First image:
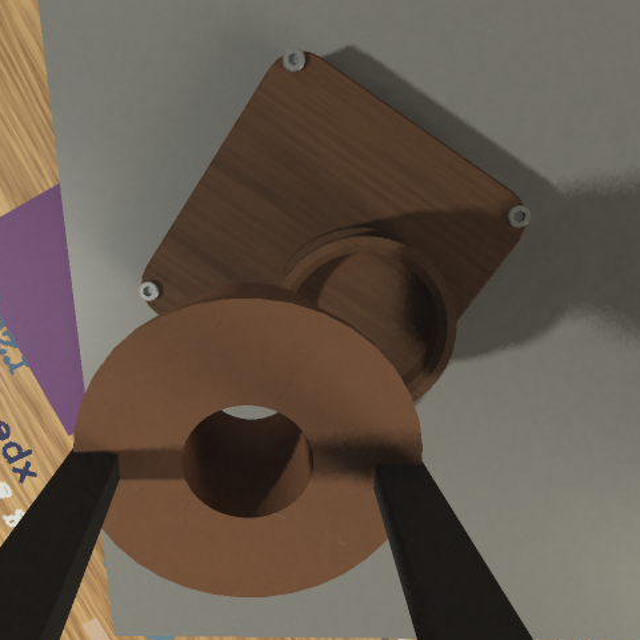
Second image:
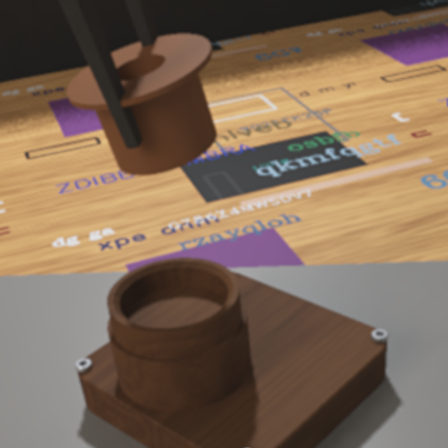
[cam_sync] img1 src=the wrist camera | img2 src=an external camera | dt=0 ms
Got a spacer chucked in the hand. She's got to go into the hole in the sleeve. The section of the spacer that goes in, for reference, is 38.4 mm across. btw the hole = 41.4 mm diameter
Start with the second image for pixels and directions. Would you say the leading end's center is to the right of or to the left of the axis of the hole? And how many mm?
right, 5.7 mm
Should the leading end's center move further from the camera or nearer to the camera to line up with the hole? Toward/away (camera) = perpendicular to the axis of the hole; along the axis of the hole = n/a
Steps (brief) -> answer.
Leading end at (166, 147), hole at (173, 292)
Gap along the axis ≈ 46.5 mm
Pushed straight in, it lands at (182, 256)
Its miss has a component of 34.1 px further from the camera
Scale that way ≈ 1.35 px/mm
Offset = 34.1 / 1.35 = 25.3 mm
So: nearer
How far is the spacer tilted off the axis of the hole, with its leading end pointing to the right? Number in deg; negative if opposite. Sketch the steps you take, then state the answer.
Leading end at (166, 147)
30 mm back along its center line: (138, 69)
If it were straight, that would be at (155, 64)
The difference has a component of 16.8 px to the left
At about 2.93 px/mm, that's 16.8 / 2.93 = 5.7 mm
Its tail end leans asin(5.7 / 30) = 11° that way, so its leading end points to the right
So: 11
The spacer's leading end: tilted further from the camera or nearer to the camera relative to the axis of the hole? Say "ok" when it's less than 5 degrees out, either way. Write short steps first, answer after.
If it were straight, the spacer would be seen about 67° from end-on
It's seen about 66° from end-on
Its tail end leans 67 - 66 = 1° nearer to the camera, so its leading end points further from the camera
So: ok
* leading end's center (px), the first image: (251, 375)
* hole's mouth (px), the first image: (362, 329)
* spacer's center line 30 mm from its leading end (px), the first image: (247, 461)
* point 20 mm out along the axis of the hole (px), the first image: (369, 344)
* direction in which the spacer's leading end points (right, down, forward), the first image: [0.01, -0.36, 0.93]
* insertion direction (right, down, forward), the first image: [0.09, -0.19, 0.98]
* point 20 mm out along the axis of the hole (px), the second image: (165, 246)
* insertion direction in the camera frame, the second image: [0.08, 0.80, 0.60]
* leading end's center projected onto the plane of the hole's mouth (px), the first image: (267, 331)
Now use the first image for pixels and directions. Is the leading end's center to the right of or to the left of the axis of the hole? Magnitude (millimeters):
left, 25.8 mm
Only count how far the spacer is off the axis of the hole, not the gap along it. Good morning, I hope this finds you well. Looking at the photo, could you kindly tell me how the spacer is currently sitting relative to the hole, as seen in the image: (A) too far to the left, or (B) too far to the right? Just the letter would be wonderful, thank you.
A
